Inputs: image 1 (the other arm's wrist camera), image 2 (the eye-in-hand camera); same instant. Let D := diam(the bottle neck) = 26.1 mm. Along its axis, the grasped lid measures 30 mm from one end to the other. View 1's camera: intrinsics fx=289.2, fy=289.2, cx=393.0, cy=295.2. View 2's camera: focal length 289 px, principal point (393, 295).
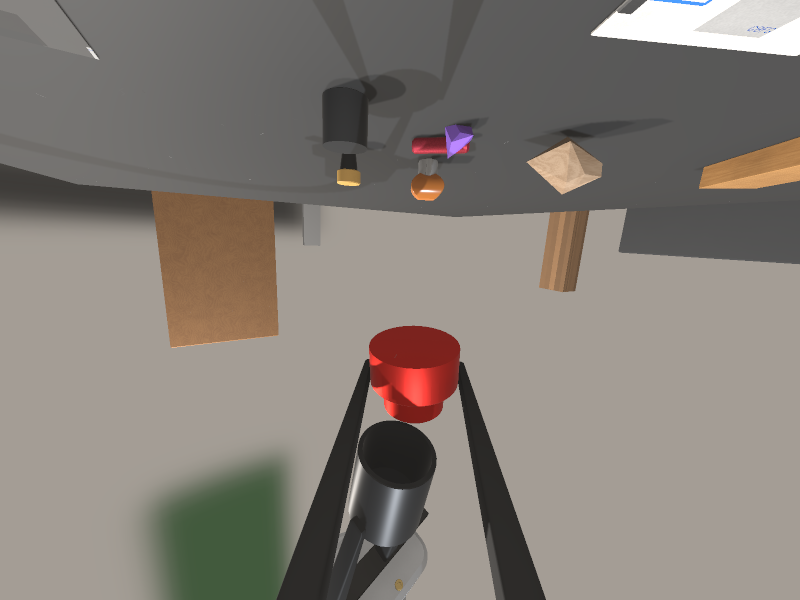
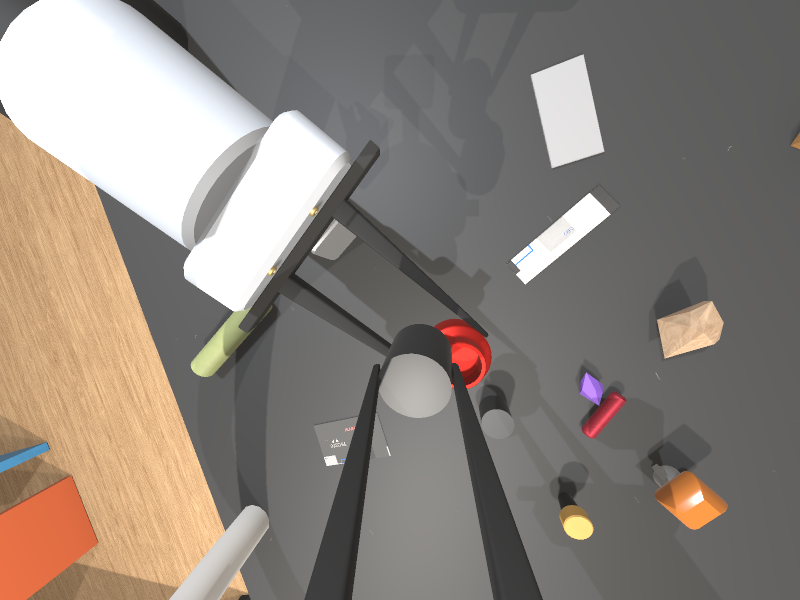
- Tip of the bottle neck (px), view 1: (413, 403)
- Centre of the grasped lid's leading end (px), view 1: (397, 450)
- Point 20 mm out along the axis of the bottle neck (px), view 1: (412, 438)
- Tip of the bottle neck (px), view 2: (460, 366)
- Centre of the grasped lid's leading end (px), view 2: (421, 351)
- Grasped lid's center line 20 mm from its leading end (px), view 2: (416, 372)
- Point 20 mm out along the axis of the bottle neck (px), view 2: (466, 383)
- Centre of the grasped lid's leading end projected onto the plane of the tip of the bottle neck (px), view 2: (421, 348)
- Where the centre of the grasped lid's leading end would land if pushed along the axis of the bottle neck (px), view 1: (397, 440)
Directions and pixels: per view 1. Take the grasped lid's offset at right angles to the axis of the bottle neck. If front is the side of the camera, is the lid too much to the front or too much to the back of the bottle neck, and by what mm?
Too much to the front, 21.7 mm.
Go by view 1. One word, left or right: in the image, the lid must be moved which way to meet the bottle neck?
right
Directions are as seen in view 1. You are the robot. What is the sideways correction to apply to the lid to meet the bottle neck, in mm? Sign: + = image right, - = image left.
+6.4 mm
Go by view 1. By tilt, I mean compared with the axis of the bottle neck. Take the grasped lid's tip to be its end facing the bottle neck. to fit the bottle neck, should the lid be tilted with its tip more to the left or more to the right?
left
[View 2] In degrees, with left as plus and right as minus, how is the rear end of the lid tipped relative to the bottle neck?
+7°
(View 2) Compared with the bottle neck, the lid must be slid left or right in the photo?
Right
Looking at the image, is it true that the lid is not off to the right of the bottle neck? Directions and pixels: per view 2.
Yes
